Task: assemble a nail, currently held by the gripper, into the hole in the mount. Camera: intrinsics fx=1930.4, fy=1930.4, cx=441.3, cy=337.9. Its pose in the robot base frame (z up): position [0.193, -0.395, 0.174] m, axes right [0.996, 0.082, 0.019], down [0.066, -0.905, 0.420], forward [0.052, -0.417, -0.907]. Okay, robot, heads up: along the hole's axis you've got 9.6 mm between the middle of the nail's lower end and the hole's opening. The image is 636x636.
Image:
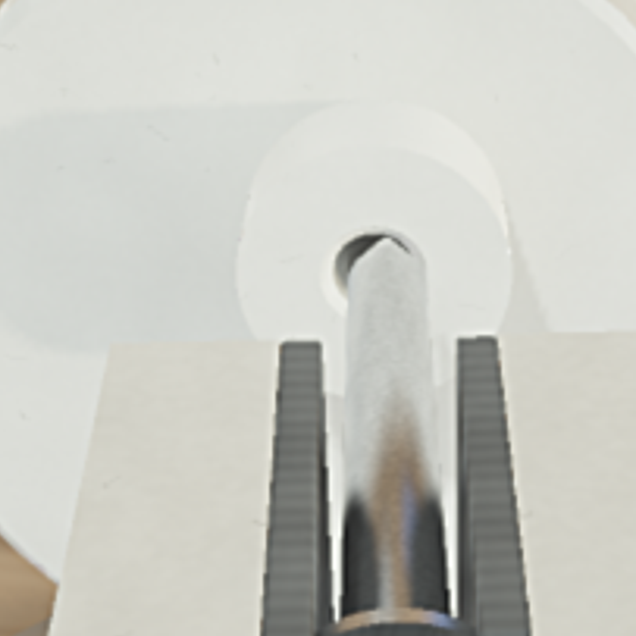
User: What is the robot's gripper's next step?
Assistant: Shift the nail 0.8 mm left and 6.6 mm to the far side. Then slide it straight in.

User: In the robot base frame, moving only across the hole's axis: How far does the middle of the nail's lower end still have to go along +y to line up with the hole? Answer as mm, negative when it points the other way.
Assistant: -6.6

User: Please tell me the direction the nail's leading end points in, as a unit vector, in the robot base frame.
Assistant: [-0.01, -0.03, -1.00]

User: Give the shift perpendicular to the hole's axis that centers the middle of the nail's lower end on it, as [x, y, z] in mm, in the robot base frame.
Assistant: [-0.5, -6.6, 0.0]
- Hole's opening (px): (374, 276)
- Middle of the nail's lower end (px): (386, 243)
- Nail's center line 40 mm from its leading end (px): (393, 517)
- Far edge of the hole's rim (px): (373, 314)
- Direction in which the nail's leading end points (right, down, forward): [-0.03, -0.40, 0.92]
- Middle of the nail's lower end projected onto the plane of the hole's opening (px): (387, 195)
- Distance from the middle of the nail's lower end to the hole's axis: 6.7 mm
